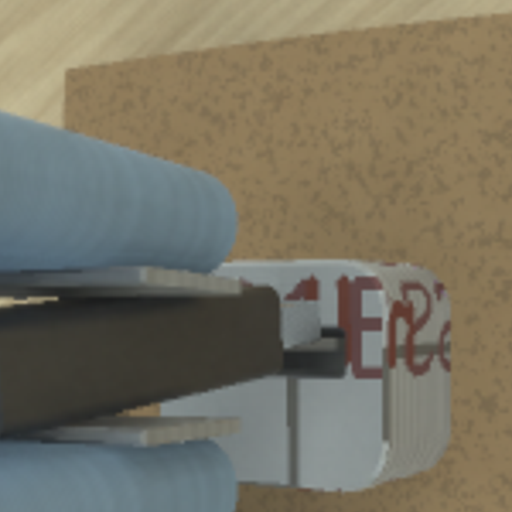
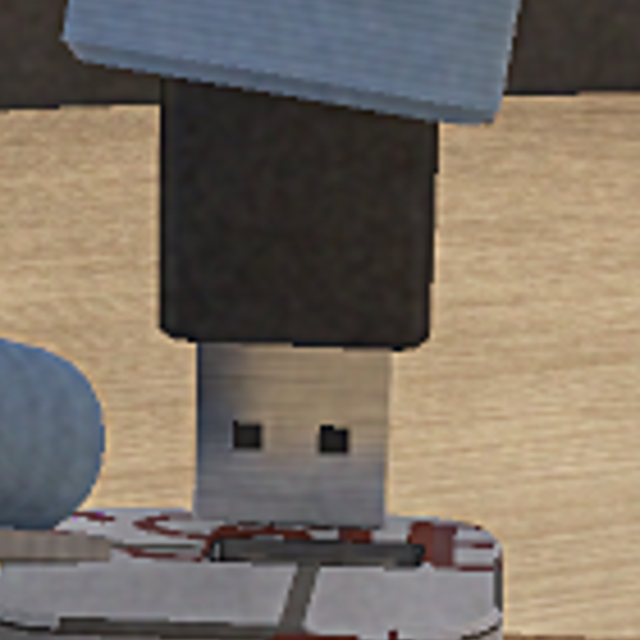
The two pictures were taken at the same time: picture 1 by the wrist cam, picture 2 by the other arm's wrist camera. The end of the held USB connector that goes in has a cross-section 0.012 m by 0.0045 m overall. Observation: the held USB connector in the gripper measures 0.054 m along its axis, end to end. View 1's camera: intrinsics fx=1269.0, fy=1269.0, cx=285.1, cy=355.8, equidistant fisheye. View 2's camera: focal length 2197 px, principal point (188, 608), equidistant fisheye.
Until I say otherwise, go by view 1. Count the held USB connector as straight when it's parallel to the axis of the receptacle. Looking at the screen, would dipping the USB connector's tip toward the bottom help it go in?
Yes

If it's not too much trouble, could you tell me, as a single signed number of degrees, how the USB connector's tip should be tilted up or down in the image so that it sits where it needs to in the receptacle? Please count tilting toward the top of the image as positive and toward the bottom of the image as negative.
-4.0°

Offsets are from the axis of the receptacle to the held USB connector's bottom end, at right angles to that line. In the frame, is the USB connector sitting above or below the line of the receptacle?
Above

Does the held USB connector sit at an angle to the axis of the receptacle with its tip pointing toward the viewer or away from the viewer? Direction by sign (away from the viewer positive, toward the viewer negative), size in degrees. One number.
1.3

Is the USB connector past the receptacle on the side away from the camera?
Yes

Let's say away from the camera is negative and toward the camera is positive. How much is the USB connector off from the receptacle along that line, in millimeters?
-2 mm
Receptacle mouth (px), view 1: (294, 352)
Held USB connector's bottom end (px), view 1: (273, 321)
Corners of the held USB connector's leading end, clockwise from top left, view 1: (225, 302), (320, 299), (322, 341), (228, 342)
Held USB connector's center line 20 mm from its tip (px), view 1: (171, 338)
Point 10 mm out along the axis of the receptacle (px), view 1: (245, 355)
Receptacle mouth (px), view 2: (316, 552)
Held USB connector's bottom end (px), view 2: (291, 515)
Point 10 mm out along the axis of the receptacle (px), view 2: (318, 392)
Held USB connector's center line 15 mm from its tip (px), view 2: (297, 281)
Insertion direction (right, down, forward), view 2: [0.00, 0.96, 0.29]
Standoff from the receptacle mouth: 1 mm
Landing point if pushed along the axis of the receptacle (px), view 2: (291, 537)
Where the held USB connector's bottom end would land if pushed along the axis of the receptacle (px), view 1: (279, 321)

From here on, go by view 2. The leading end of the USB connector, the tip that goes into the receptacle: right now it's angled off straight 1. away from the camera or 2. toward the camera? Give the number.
1

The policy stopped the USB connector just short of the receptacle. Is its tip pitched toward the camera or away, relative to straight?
Its tip is pitched away from the camera.
